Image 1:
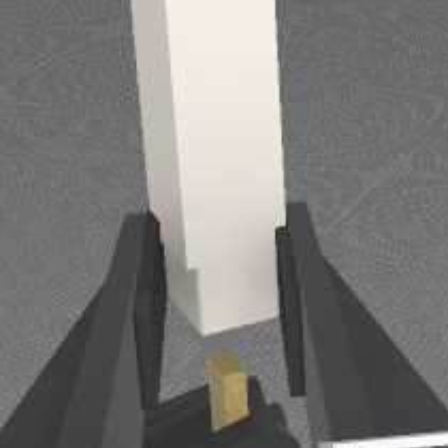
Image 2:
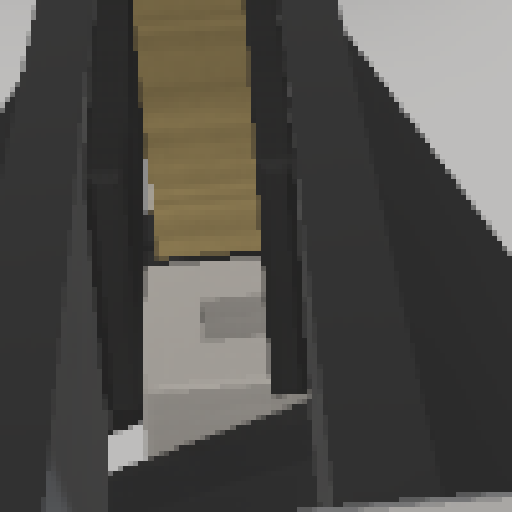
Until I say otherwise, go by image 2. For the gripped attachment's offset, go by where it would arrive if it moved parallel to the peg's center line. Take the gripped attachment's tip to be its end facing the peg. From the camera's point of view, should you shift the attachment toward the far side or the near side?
The near side
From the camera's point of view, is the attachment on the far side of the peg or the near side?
The far side
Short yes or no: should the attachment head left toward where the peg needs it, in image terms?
Yes
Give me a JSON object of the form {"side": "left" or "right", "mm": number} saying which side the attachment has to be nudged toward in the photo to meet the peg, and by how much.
{"side": "left", "mm": 2.3}
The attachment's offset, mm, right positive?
2.3 mm
